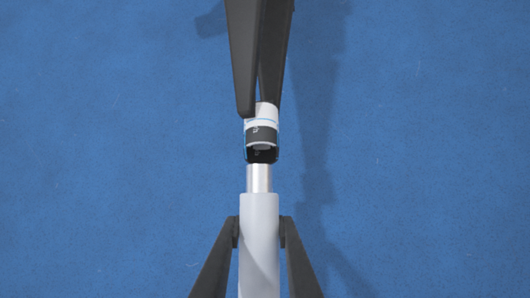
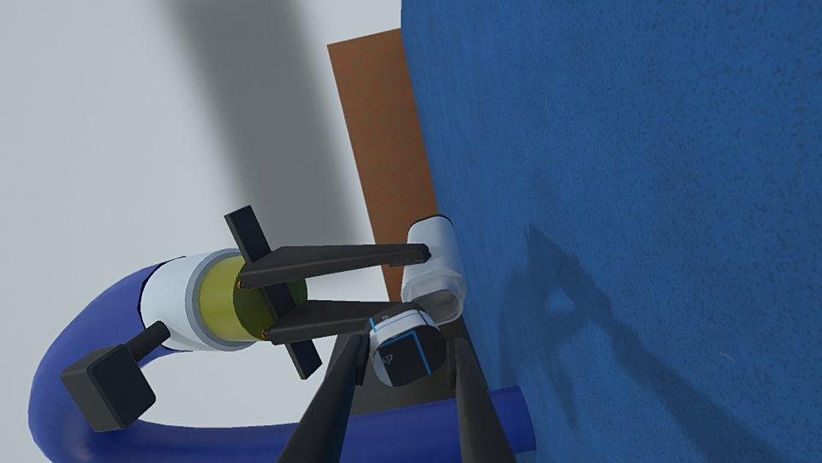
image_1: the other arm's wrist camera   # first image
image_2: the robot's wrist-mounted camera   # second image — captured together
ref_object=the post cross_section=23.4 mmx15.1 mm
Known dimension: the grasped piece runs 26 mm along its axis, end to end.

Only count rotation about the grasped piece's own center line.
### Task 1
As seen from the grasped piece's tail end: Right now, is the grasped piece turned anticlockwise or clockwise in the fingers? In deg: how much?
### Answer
Anticlockwise, 22 degrees
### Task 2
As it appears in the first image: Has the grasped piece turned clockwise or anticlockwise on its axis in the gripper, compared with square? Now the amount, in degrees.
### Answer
Clockwise, 22 degrees
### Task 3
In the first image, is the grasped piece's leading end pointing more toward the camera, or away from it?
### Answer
Toward
